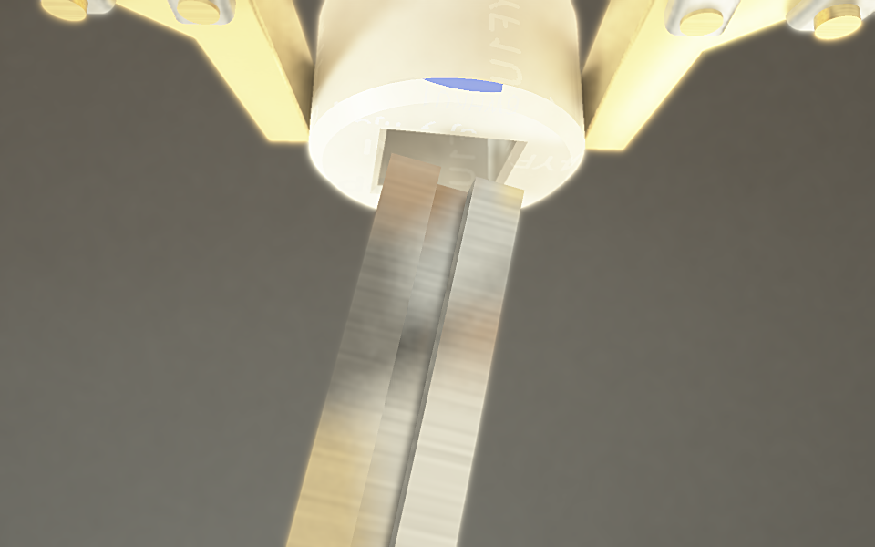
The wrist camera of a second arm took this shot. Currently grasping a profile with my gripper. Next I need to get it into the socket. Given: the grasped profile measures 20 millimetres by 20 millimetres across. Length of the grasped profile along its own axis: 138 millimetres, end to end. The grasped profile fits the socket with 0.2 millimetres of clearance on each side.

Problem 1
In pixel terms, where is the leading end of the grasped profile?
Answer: (446, 199)
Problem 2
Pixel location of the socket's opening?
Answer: (442, 169)
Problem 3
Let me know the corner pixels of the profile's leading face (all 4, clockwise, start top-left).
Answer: (391, 152), (524, 190), (490, 237), (378, 207)
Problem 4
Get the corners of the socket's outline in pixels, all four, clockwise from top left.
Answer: (387, 132), (518, 144), (488, 199), (377, 191)
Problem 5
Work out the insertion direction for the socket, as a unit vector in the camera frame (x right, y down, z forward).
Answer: [0.01, -0.95, 0.32]
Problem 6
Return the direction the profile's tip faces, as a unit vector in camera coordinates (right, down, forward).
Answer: [0.21, -0.92, 0.33]
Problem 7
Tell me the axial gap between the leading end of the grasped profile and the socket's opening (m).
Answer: 0.0071 m
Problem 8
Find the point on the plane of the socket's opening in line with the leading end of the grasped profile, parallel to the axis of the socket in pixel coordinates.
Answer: (446, 159)
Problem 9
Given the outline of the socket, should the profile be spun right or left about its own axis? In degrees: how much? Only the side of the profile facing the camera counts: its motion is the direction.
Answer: Left, 1°
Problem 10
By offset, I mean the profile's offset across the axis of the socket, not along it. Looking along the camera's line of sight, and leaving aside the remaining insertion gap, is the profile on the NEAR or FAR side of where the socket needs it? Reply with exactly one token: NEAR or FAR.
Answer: NEAR
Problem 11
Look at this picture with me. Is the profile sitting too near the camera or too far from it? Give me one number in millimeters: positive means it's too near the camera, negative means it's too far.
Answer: +3.6 mm
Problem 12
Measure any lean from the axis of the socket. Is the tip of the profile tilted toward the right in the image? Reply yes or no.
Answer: yes
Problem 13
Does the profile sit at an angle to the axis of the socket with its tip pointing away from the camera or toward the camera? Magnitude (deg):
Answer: Away, 1°
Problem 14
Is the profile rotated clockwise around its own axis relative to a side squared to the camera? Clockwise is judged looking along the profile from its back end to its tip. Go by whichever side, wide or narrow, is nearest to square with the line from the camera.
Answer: Yes
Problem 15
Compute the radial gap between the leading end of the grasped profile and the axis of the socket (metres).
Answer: 0.0037 m
